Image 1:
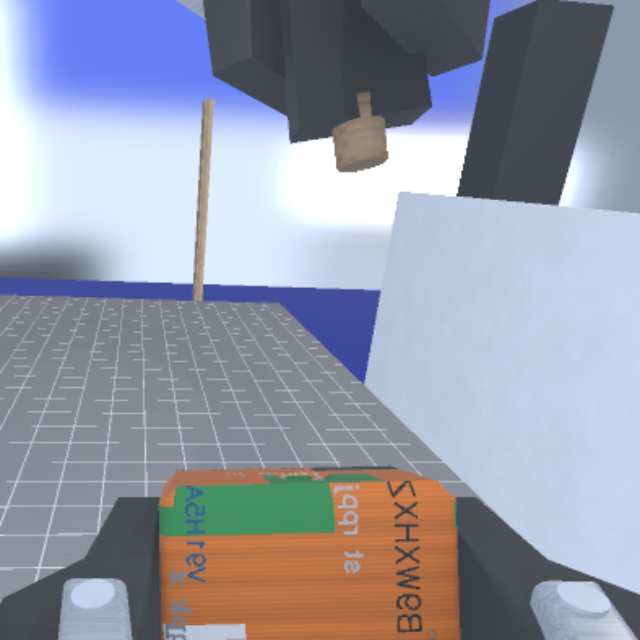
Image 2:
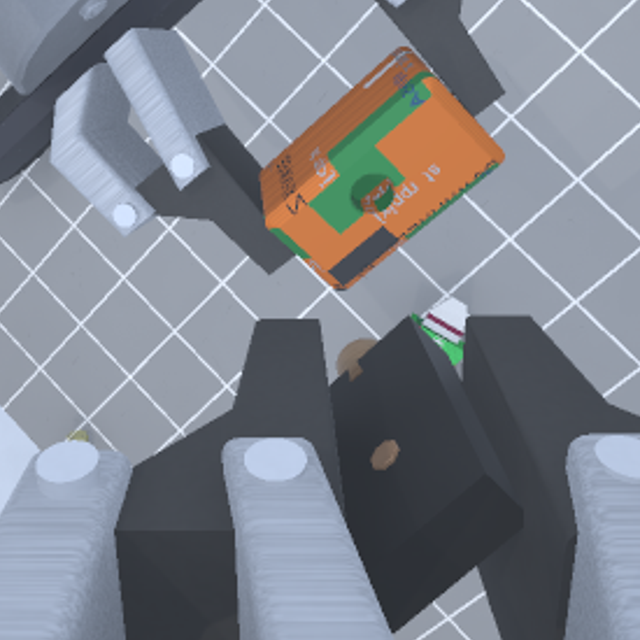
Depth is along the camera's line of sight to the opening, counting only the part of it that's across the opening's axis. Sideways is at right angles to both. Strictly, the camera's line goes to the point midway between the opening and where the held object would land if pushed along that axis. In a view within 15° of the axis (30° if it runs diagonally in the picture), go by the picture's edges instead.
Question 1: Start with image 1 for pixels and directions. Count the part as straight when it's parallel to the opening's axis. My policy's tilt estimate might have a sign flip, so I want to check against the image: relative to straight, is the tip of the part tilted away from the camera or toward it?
The tip is tilted away from the camera.
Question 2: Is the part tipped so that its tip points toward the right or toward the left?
Its tip points toward the right.
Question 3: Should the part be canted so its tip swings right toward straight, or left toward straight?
Left
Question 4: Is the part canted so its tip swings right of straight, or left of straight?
Right
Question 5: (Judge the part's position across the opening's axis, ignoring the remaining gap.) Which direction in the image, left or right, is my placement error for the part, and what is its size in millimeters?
Right, 9 mm
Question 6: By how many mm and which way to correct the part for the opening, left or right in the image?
9 mm left
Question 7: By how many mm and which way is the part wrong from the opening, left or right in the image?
9 mm right
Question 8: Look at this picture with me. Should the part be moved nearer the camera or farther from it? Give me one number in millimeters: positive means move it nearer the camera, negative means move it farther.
-2 mm
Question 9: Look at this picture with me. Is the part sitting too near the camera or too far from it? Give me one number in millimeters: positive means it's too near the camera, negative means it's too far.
+2 mm
